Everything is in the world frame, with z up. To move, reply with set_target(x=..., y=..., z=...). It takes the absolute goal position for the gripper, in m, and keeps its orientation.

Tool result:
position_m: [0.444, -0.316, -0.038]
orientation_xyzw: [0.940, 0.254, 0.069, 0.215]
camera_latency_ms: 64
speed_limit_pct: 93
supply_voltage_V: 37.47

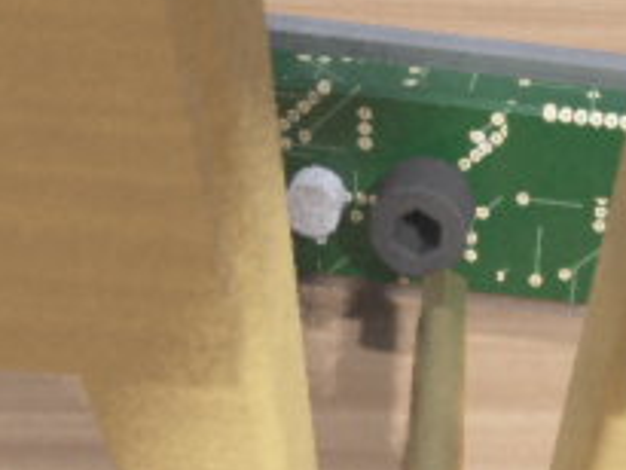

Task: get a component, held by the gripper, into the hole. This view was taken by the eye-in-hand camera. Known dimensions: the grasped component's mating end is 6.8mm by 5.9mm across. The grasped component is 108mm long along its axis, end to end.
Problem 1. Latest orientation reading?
[0.940, 0.254, 0.069, 0.215]
